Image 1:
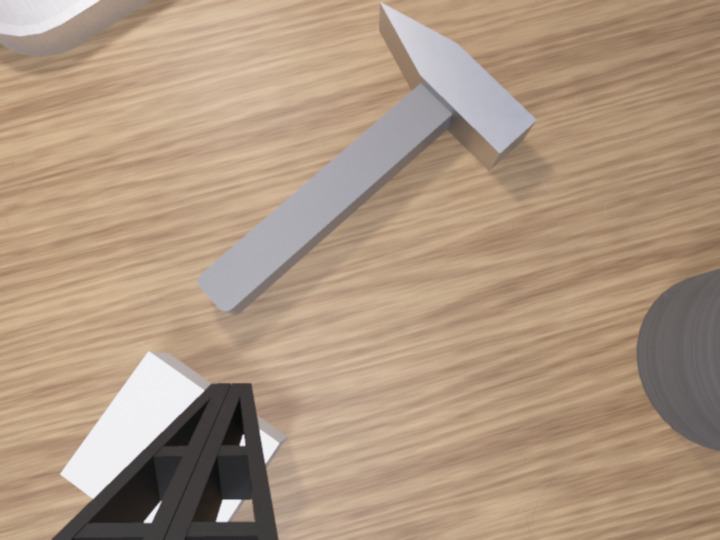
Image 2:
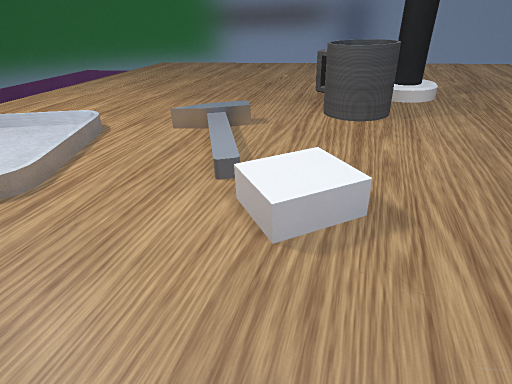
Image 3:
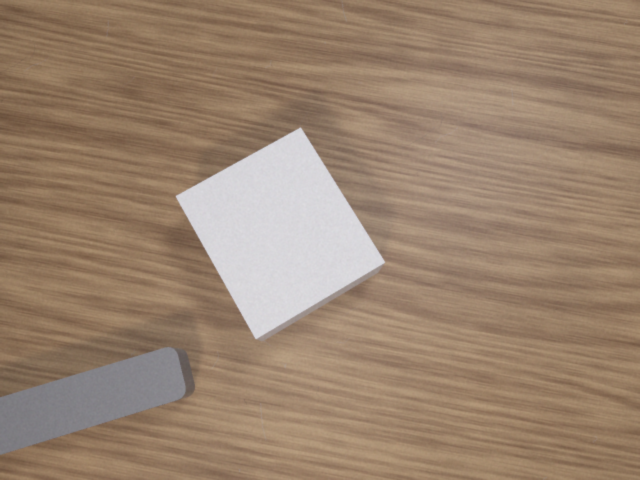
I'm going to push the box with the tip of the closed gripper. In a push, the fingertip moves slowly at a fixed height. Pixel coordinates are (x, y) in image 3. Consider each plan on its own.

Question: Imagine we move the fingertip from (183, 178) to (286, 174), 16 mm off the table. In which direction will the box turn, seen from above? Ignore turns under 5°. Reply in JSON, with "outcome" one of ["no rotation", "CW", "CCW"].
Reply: {"outcome": "CW"}

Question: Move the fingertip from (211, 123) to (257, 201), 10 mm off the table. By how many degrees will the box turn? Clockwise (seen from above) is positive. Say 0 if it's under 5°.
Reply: 0

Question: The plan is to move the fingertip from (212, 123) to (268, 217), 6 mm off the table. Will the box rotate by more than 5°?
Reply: No.

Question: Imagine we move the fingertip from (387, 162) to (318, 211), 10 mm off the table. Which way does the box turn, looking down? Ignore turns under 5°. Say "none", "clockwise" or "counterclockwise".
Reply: none

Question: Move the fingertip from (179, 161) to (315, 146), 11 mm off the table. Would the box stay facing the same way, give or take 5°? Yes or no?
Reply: No

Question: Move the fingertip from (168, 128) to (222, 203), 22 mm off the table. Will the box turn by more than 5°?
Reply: Yes.

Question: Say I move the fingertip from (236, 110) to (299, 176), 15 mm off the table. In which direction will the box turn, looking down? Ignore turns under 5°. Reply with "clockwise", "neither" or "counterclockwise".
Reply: clockwise

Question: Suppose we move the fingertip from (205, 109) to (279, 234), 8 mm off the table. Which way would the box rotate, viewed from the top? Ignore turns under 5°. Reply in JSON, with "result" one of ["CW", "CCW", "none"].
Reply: {"result": "none"}

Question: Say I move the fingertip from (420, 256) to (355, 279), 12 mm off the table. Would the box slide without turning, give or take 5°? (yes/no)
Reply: no

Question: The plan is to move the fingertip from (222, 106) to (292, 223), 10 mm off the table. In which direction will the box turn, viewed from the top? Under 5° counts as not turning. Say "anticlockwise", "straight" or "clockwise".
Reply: clockwise

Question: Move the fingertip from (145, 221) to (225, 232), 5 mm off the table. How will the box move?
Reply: It slides, and turns clockwise by about 10° (seen from above).

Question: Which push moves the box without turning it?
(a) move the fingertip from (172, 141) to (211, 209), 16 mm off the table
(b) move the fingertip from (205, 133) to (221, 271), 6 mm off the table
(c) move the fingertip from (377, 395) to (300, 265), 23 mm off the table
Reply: (c)
